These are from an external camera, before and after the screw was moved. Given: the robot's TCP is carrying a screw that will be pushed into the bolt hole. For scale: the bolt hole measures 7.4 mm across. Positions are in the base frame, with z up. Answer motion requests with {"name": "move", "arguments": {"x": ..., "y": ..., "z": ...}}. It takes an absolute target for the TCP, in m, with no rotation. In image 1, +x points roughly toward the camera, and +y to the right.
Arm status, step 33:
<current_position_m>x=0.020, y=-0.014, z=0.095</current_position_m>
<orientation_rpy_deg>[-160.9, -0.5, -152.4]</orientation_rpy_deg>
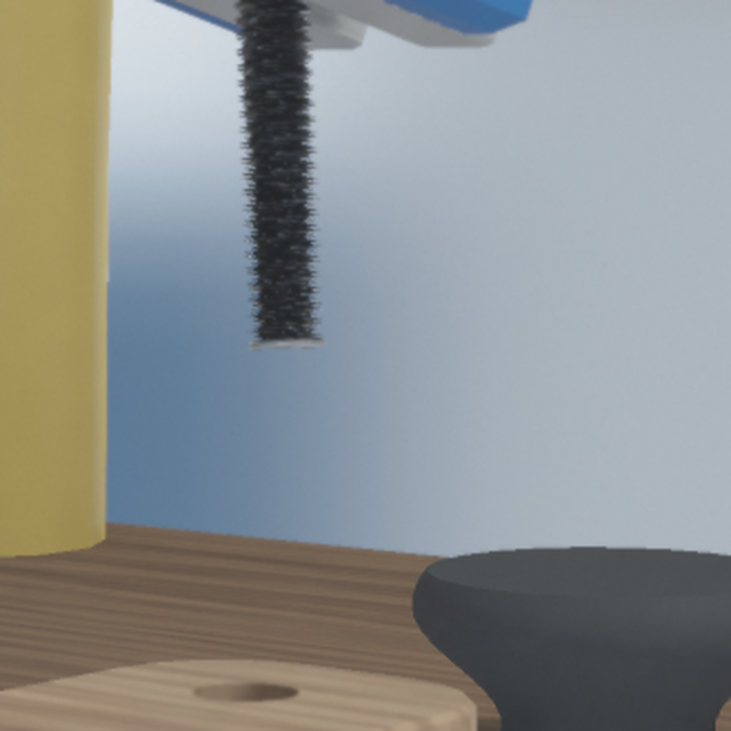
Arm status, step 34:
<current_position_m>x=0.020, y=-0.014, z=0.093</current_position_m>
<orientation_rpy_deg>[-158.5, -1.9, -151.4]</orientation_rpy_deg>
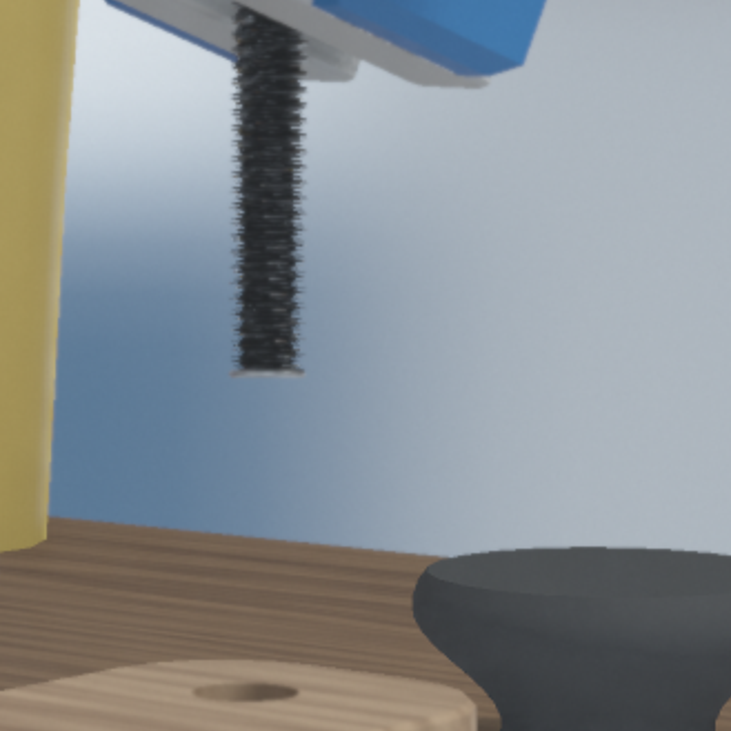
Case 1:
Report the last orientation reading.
[-158.5, -1.9, -151.4]

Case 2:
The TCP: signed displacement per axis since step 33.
x=0.000, y=0.000, z=-0.002
